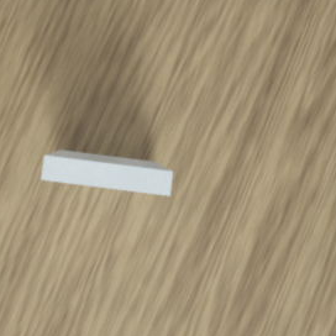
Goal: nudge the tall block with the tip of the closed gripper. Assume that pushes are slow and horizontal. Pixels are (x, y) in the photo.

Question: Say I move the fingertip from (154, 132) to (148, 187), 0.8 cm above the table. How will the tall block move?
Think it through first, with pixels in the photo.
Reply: In the photo, it goes mostly down.
The center of mass is at (106, 169).
The push's line passes right of the center of mass.
Pushing down, right of the center of mass, turns it clockwise.
Answer: It slides, and turns clockwise by about 30° (seen from above).
